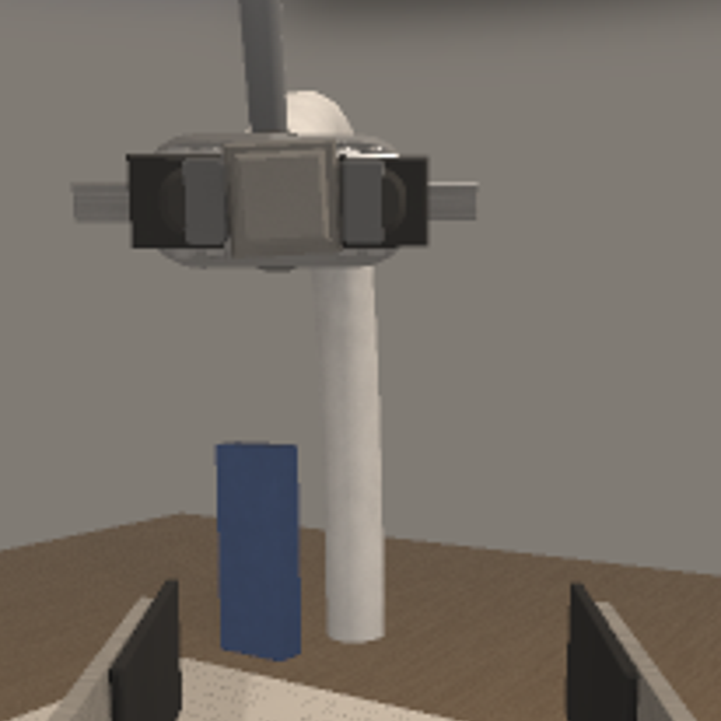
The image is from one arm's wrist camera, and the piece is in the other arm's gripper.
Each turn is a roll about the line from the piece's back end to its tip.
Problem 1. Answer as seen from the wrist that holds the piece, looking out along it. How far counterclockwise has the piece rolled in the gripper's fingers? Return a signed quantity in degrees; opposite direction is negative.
-3
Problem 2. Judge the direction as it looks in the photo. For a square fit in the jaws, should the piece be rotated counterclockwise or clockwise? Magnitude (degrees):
clockwise, 3°
